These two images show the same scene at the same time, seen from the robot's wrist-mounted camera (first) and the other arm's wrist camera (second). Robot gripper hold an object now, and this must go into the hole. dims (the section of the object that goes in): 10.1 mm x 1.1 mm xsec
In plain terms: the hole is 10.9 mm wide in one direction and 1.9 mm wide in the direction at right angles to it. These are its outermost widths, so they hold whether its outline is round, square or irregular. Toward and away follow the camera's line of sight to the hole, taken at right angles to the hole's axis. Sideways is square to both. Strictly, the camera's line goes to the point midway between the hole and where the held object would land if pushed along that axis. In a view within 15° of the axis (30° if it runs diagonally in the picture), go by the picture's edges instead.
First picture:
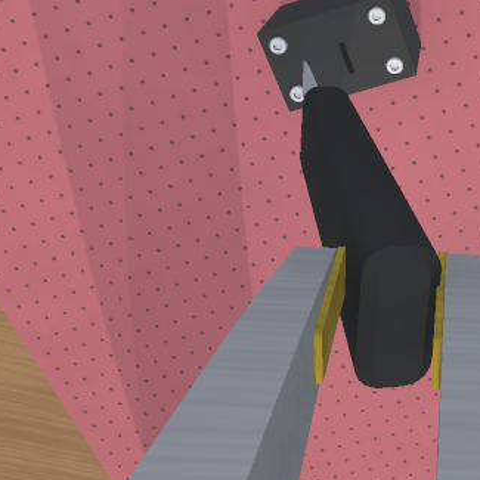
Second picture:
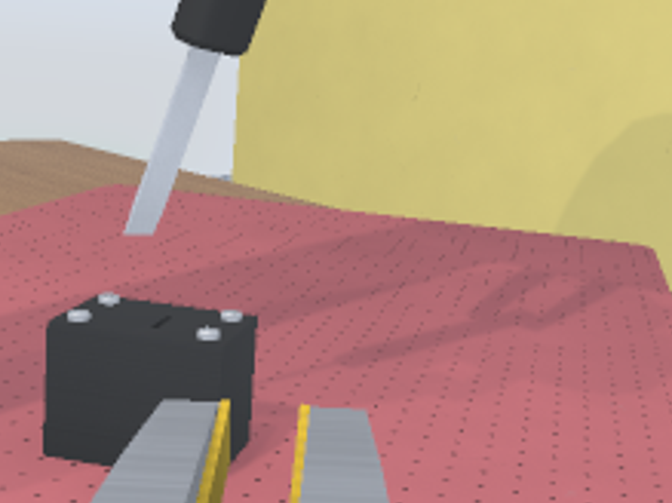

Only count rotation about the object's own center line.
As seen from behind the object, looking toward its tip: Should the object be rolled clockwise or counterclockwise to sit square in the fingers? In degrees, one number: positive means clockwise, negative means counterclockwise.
-3
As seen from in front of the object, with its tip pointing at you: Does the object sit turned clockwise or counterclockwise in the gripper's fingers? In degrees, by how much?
Counterclockwise, 3°
